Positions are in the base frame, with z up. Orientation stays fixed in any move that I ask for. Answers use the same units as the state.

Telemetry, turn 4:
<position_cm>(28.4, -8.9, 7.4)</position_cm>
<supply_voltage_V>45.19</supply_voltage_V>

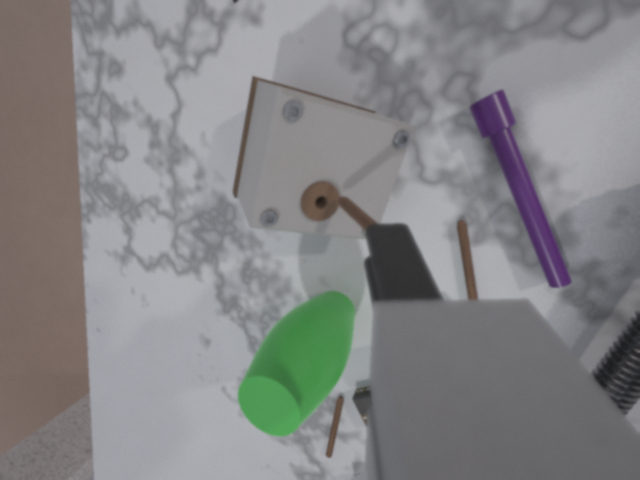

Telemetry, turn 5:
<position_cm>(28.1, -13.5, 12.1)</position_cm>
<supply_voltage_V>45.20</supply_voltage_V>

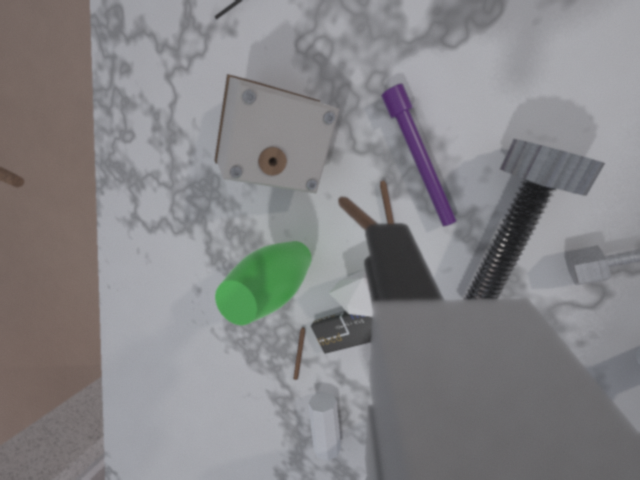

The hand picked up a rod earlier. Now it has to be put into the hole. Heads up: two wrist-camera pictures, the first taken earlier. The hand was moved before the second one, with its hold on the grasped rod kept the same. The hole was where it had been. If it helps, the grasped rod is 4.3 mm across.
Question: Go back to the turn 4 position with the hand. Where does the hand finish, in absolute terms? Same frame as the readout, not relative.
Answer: (28.4, -8.9, 7.4)

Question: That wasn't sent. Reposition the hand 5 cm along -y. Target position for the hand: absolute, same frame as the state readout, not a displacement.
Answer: (28.1, -18.5, 12.1)
